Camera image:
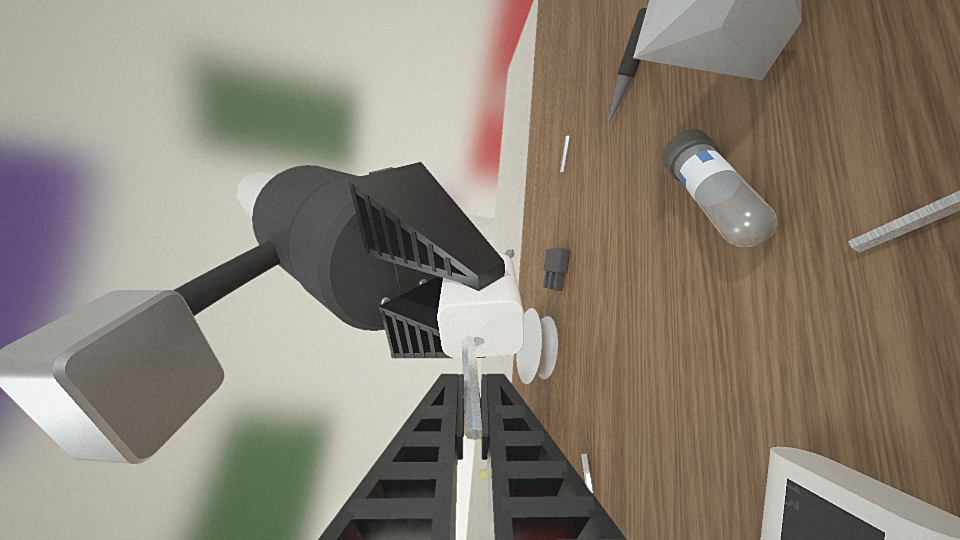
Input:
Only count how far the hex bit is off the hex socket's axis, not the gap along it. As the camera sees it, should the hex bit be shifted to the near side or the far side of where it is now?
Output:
the far side
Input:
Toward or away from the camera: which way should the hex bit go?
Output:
Away from the camera
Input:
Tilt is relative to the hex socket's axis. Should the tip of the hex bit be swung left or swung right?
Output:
It should be swung right.
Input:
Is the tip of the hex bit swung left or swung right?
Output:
It's swung left.
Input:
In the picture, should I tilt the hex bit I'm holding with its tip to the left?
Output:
No
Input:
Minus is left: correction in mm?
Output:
3 mm
